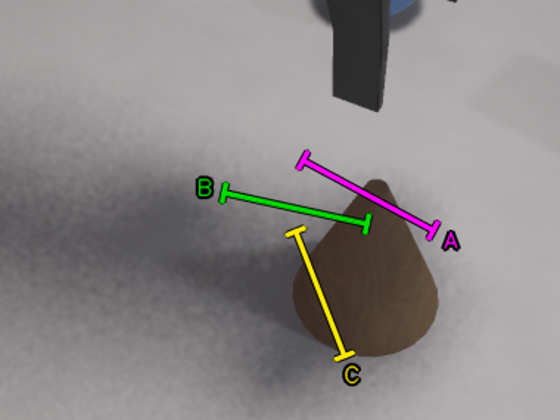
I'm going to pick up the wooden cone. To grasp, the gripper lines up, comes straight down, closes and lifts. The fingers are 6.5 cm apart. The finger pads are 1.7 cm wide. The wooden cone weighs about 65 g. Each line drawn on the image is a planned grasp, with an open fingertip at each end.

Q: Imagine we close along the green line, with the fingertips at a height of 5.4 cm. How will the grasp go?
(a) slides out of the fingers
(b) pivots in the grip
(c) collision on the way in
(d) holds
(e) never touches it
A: c
